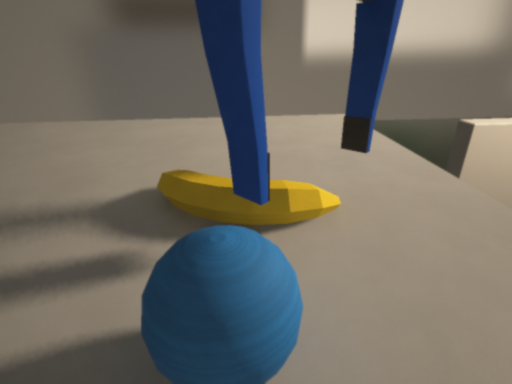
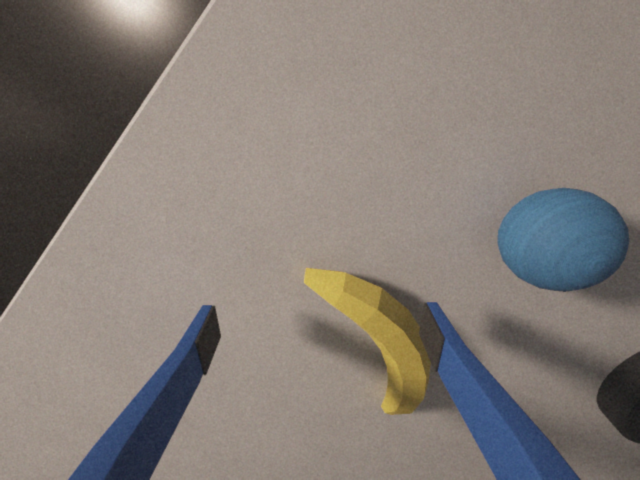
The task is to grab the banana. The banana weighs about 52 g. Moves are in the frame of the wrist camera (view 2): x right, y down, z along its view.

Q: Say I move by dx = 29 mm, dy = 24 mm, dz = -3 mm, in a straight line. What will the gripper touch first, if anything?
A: Nothing
